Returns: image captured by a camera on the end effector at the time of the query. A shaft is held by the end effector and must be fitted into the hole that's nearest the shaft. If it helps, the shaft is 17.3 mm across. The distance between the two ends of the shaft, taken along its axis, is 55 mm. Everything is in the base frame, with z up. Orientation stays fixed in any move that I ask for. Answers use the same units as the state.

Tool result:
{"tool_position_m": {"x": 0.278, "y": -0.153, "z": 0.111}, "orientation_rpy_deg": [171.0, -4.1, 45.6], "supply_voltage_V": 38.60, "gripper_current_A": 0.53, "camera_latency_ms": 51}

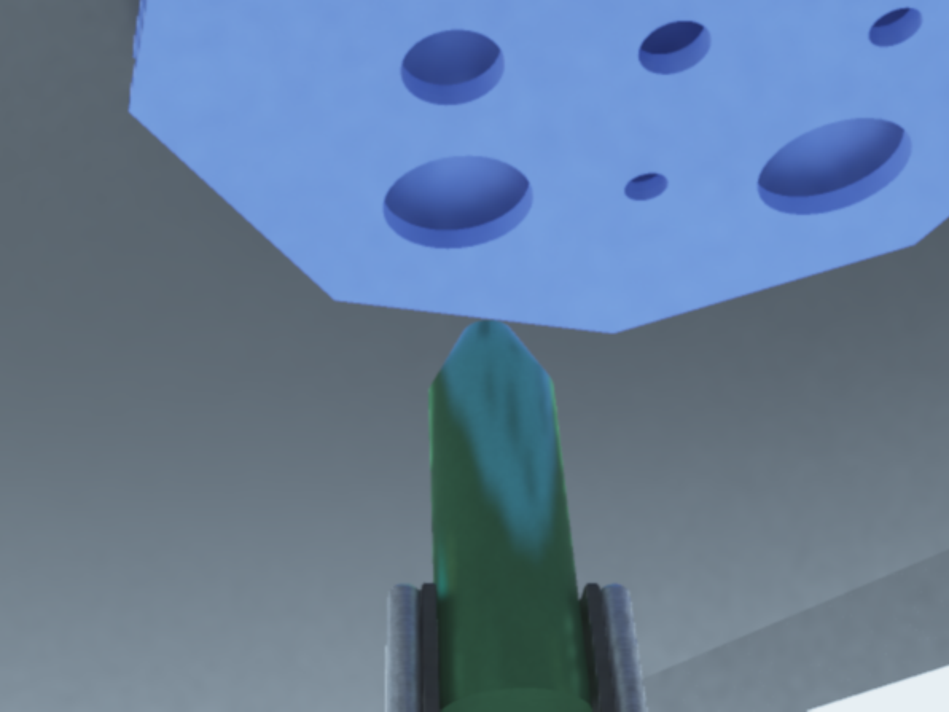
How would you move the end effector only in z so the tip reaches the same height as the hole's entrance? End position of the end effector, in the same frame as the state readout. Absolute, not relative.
{"x": 0.278, "y": -0.153, "z": 0.059}
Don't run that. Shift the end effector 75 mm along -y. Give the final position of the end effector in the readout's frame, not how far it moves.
{"x": 0.278, "y": -0.228, "z": 0.111}
